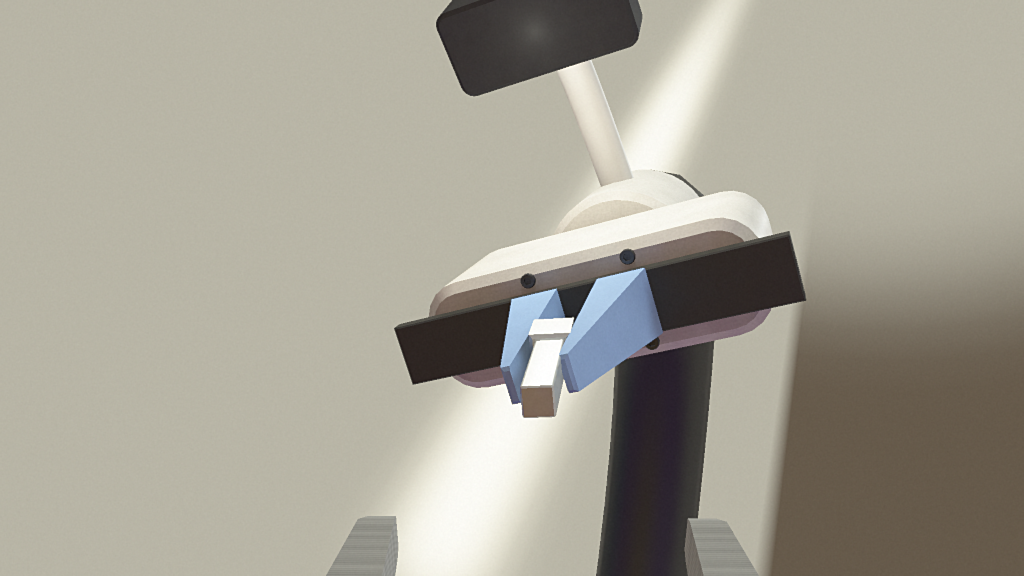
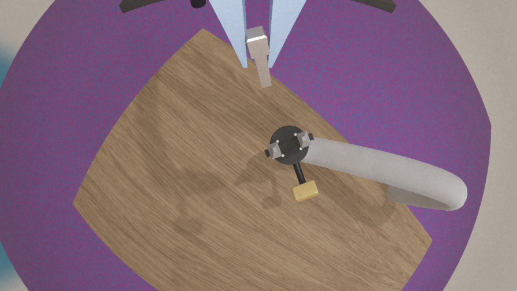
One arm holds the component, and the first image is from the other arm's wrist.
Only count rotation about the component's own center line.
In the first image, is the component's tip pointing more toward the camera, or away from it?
Toward
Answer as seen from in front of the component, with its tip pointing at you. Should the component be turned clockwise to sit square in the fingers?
No
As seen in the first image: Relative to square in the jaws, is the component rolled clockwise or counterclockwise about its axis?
Clockwise
